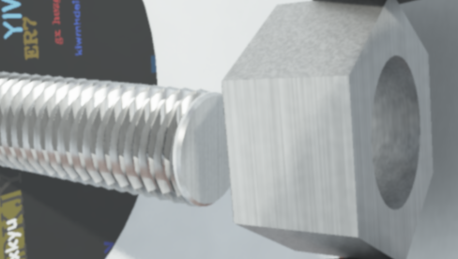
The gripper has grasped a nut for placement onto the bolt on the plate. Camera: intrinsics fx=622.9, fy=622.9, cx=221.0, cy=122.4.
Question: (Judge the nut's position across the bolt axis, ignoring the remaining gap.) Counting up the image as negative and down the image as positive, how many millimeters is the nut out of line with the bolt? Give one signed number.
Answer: -5.3 mm

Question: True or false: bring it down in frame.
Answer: True

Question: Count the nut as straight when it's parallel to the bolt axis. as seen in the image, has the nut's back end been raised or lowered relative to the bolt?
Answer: it's been raised.

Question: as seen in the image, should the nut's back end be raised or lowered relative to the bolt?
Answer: it should be lowered.

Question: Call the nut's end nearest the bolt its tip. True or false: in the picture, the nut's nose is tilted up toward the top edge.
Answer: False

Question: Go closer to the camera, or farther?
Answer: Farther.

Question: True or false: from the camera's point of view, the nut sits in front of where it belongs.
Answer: True
